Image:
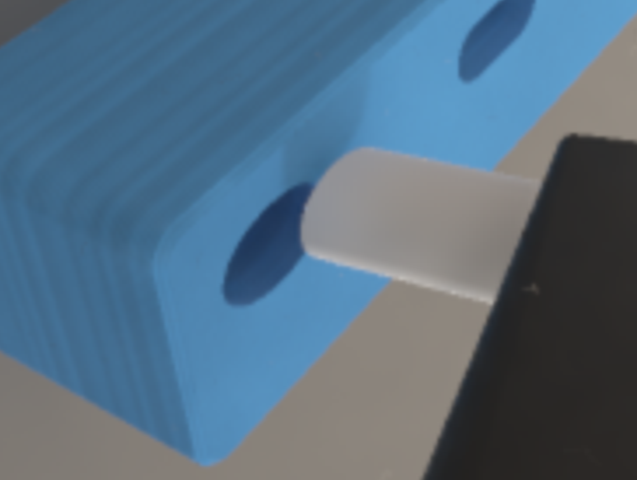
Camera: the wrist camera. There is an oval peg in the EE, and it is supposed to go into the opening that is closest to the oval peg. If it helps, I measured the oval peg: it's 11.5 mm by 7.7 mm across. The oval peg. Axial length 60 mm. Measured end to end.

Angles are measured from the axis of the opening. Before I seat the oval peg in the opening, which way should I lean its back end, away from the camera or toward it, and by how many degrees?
Away from the camera, by 13 degrees.
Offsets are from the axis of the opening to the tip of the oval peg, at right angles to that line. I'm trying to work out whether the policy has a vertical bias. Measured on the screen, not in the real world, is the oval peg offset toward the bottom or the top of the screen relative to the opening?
Top
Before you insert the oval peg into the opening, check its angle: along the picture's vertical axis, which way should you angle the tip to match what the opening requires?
Up
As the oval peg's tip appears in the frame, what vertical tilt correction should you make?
Tip tilted up
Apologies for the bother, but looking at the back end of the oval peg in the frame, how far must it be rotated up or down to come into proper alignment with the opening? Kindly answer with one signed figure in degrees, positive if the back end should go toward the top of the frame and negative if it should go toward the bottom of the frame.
-9°
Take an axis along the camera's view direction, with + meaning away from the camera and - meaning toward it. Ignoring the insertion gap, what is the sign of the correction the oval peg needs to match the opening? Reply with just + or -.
-
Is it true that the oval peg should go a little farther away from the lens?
No
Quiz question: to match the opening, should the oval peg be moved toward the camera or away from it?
Toward it
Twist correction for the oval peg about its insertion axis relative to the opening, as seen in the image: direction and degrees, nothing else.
clockwise 5°
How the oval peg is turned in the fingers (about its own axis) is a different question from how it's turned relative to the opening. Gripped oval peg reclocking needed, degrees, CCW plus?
-17°
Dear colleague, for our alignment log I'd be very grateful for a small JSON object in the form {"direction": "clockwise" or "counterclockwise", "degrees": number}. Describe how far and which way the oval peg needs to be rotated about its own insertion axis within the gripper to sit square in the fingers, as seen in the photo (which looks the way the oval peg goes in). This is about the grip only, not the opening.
{"direction": "clockwise", "degrees": 17}
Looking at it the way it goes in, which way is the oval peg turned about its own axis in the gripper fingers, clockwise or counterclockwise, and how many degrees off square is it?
17° counterclockwise
